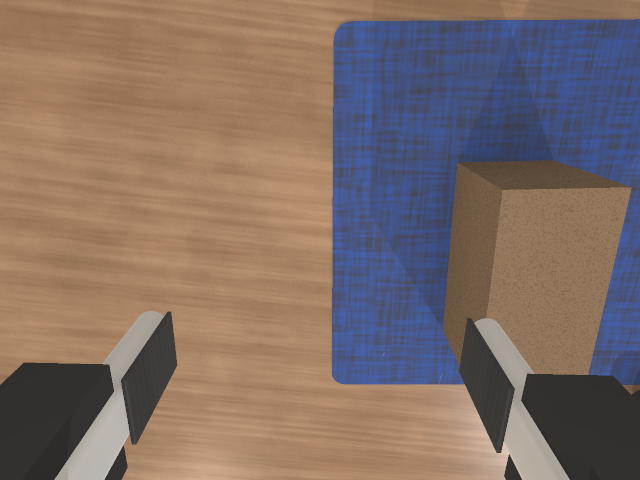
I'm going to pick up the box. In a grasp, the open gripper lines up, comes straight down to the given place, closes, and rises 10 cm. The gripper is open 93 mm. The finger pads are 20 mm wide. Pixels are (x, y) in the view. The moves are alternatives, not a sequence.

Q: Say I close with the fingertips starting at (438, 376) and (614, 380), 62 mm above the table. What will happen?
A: It's held firmly, and lifts cleanly.

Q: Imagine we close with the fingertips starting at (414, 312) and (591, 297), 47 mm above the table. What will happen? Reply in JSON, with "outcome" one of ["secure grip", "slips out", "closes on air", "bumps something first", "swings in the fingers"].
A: {"outcome": "secure grip"}

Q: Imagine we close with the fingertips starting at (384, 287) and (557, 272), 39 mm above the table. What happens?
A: A finger hits the box on the way in.

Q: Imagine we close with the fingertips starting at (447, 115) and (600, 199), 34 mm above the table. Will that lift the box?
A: No

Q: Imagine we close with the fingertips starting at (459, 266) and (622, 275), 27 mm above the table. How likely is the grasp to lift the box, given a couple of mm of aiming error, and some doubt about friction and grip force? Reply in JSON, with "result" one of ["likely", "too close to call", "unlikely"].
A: {"result": "too close to call"}

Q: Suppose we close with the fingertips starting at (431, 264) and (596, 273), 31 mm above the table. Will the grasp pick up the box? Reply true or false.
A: true
